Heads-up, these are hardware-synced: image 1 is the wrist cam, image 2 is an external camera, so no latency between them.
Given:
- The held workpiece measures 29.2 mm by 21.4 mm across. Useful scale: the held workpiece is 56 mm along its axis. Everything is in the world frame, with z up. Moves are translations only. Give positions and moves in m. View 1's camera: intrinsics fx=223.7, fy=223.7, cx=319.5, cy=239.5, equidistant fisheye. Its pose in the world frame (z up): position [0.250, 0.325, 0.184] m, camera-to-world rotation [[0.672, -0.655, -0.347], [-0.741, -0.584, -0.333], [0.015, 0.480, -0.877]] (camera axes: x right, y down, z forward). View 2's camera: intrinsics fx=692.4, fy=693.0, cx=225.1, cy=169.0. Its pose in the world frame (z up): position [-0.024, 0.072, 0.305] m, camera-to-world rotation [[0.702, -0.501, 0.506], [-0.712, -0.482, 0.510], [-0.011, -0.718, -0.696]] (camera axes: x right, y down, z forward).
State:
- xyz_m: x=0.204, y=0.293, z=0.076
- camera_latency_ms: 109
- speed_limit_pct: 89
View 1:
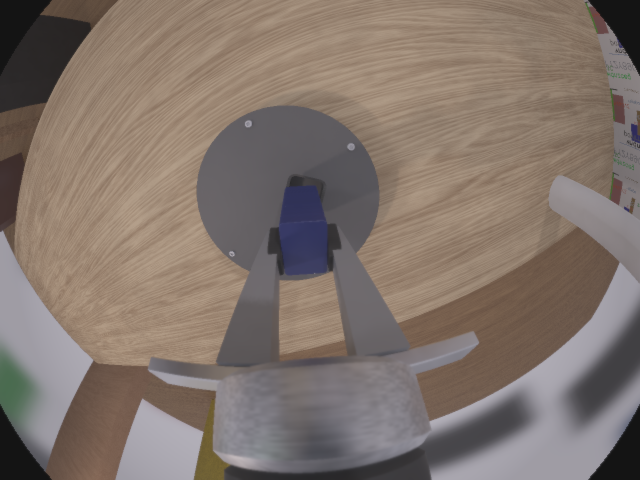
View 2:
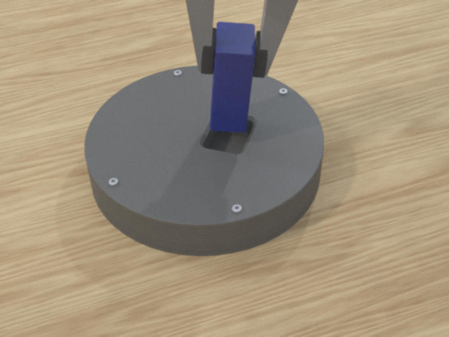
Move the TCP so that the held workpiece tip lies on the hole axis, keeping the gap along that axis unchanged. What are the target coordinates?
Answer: x=0.204, y=0.293, z=0.076

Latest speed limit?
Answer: 89%

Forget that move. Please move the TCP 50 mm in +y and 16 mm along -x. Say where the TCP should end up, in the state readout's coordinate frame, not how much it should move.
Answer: x=0.188, y=0.343, z=0.076
